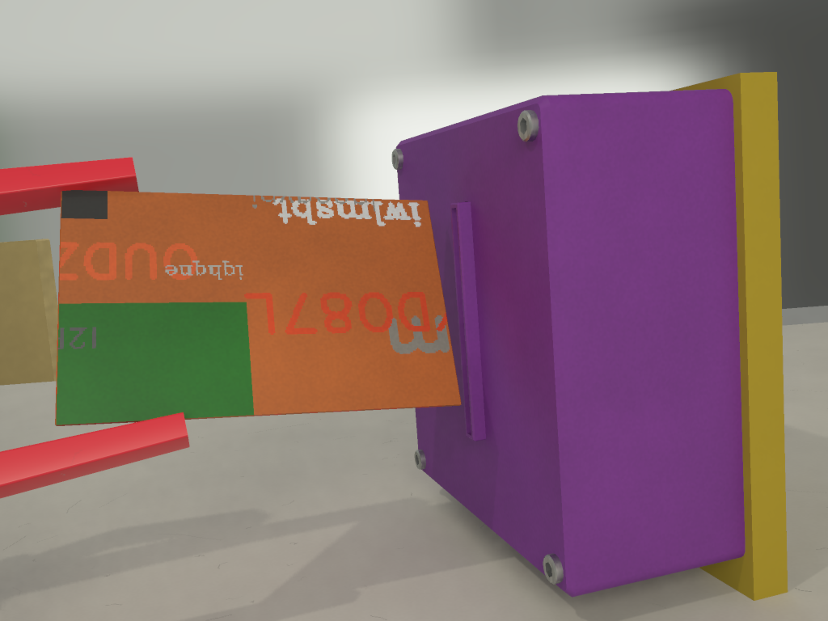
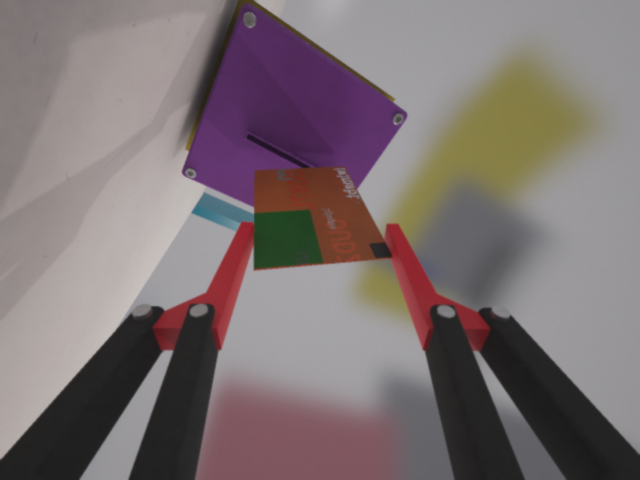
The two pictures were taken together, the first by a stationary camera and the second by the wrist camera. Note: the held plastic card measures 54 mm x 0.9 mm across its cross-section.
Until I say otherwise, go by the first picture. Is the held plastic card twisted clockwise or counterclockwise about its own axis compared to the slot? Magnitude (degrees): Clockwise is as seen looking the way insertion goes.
Counterclockwise, 29°

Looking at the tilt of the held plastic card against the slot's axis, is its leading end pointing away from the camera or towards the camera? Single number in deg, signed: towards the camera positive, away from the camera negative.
-1

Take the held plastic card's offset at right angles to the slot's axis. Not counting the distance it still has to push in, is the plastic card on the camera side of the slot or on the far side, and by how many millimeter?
On the camera side, 1.9 mm.

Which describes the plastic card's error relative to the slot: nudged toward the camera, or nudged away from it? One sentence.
It's nudged toward the camera.

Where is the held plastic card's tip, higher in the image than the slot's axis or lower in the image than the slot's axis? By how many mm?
Higher, 6.6 mm

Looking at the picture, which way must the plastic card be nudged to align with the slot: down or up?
Down

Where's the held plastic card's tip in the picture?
(443, 298)

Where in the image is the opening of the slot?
(461, 323)

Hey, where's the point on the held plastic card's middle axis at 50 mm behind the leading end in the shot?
(232, 299)

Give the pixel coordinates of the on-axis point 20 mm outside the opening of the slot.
(383, 332)

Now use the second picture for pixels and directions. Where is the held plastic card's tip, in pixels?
(300, 168)

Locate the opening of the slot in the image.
(291, 159)

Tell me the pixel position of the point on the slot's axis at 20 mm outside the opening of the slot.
(291, 172)

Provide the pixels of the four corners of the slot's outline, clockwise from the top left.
(248, 133), (331, 178), (329, 182), (246, 138)

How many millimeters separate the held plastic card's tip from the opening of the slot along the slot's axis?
4.6 mm

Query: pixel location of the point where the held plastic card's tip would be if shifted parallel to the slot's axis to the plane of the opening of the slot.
(300, 165)

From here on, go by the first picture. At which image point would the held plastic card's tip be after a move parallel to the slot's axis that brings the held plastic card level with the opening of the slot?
(461, 296)

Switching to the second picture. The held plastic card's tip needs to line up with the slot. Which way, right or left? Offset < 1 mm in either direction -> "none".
Left

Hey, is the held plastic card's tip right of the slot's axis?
Yes

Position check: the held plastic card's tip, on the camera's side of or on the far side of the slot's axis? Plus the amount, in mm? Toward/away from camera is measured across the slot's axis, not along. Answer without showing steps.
Far side, 4.3 mm

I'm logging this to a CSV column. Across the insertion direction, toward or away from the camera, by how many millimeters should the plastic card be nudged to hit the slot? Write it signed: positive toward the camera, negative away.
4.3

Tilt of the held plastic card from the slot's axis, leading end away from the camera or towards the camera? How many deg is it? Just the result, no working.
Towards, 3°

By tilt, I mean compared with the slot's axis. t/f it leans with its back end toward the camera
false
